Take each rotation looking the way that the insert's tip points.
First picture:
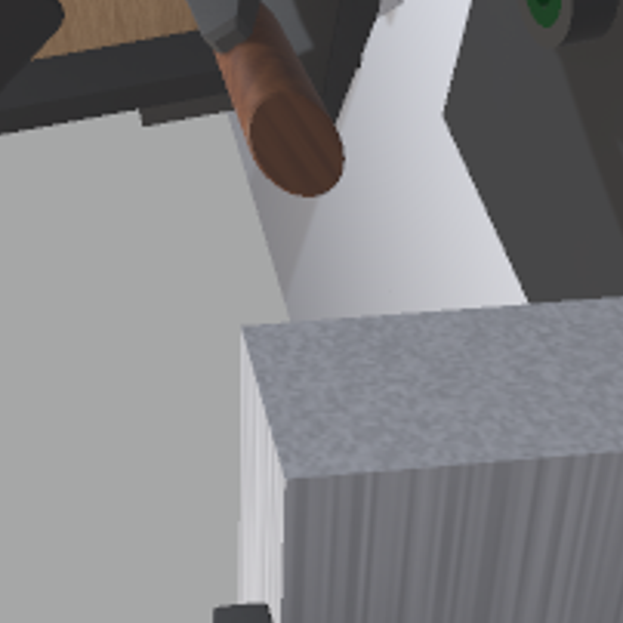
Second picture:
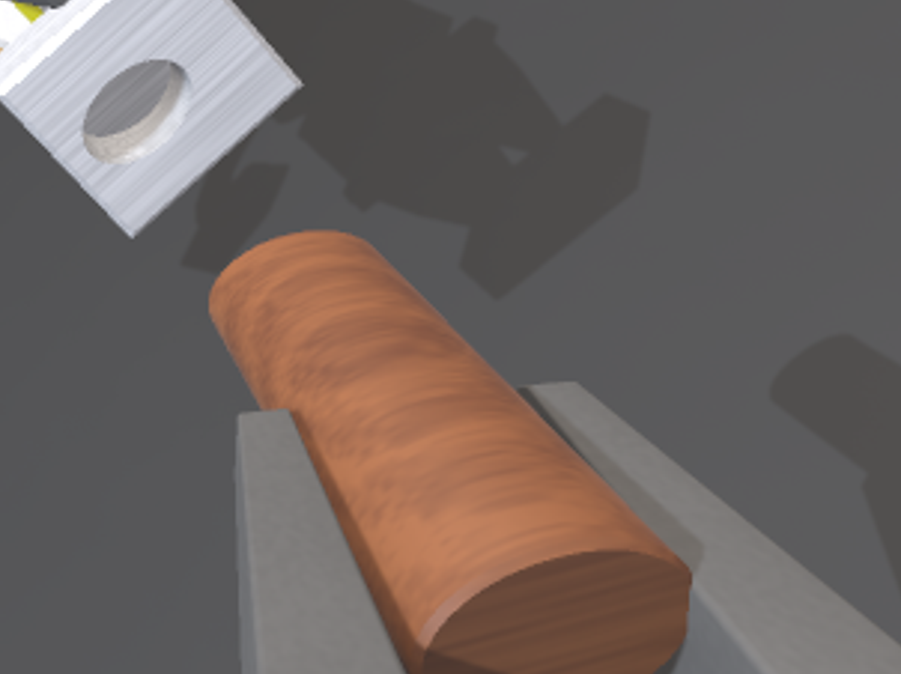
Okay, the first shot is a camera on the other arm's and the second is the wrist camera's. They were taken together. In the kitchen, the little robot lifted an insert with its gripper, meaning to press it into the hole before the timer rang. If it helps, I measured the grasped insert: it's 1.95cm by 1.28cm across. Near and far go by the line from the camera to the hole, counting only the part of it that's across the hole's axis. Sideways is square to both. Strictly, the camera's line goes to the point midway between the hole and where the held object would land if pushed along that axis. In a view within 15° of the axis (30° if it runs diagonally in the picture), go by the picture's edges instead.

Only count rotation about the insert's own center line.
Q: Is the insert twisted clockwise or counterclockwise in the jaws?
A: Counterclockwise
